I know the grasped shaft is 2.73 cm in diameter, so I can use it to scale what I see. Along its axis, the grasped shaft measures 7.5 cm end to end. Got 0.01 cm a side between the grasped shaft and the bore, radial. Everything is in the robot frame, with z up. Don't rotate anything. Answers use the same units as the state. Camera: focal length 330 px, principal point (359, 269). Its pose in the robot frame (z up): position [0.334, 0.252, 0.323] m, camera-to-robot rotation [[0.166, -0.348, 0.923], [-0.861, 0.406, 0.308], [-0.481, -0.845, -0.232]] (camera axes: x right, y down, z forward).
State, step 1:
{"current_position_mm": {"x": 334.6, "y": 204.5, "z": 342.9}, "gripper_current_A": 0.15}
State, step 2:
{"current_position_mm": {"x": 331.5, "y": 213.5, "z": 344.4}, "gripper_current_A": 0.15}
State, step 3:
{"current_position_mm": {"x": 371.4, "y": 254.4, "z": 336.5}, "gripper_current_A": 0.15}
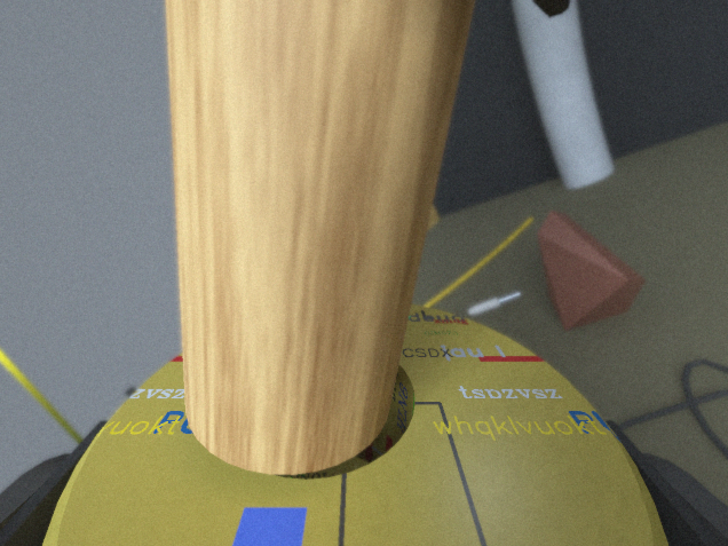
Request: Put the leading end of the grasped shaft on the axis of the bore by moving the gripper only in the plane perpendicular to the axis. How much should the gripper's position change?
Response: {"x": 1.9, "y": -2.8, "z": -1.5}
